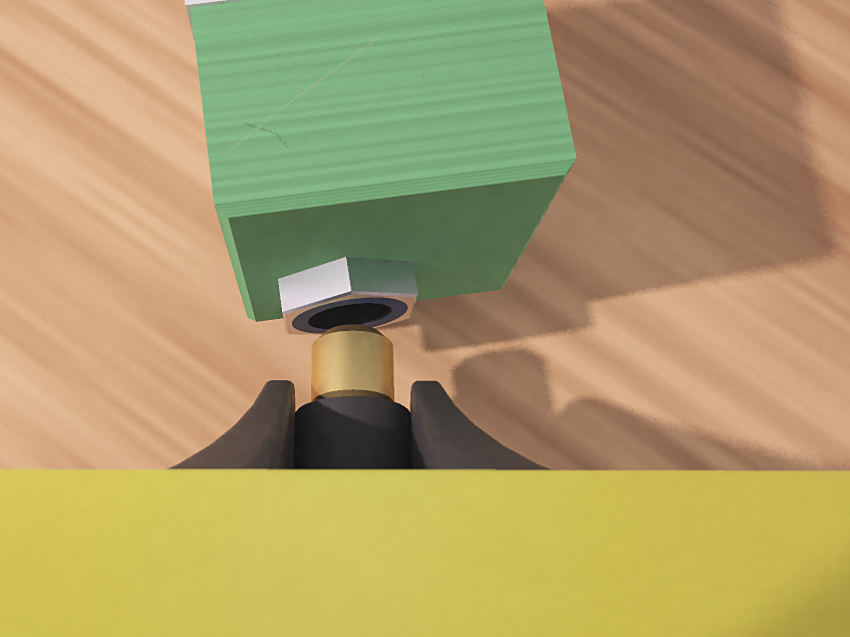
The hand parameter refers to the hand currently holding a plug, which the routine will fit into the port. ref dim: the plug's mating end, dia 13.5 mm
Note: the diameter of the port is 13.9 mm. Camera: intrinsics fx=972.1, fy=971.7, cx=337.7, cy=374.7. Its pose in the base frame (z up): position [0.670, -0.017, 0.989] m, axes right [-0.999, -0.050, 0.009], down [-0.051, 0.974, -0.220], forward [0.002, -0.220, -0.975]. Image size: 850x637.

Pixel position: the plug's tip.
(352, 336)
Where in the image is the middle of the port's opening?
(349, 316)
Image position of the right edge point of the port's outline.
(391, 310)
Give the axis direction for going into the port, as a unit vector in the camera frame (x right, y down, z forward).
[-0.14, -0.97, 0.22]
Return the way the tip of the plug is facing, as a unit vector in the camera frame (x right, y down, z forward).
[0.00, -0.93, 0.37]
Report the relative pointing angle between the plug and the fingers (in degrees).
53 degrees
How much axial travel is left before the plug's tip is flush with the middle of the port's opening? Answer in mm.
2 mm
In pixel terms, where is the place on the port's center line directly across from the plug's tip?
(352, 330)
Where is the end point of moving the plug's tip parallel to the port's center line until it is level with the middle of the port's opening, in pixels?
(350, 321)
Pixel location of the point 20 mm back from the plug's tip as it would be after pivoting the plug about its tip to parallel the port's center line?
(370, 454)
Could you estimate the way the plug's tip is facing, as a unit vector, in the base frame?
[0.05, -0.99, -0.15]
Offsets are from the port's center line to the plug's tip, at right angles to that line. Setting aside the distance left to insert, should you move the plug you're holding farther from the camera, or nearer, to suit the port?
Nearer
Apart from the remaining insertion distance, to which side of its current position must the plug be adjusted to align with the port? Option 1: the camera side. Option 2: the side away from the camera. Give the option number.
1
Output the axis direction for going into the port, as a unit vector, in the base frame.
[0.19, -0.98, 0.00]
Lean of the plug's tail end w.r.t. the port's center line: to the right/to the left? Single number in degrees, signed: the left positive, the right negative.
+8
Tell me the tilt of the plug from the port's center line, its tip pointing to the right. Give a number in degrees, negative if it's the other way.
+8
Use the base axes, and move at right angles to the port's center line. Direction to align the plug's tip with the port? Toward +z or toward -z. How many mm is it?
+z, 3 mm
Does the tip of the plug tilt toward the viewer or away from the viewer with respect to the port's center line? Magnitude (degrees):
away, 9 degrees
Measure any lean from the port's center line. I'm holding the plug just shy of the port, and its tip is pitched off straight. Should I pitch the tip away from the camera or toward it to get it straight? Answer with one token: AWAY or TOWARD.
TOWARD
